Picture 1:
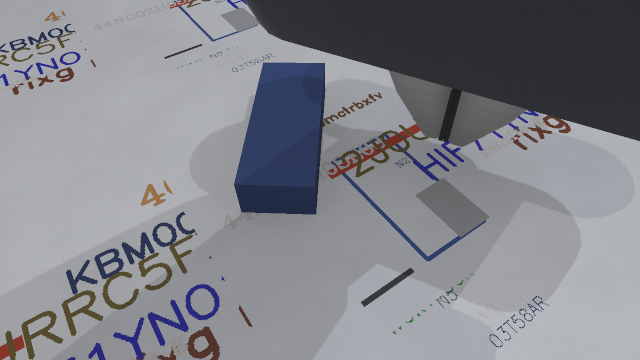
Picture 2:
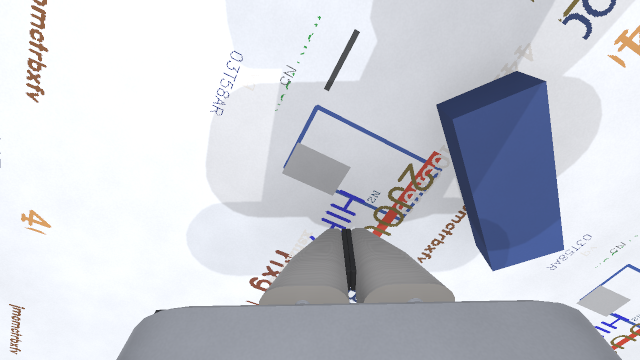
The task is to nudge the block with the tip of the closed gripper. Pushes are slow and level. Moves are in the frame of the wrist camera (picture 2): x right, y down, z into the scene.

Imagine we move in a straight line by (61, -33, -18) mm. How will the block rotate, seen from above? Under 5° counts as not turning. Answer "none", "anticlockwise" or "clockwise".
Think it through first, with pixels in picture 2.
The push goes from (345, 237) to (499, 164).
In picture 2, it goes mostly right.
The center of mass is at (503, 181).
The push's line passes above the center of mass.
Pushing right, above the center of mass, turns it clockwise.
Answer: clockwise
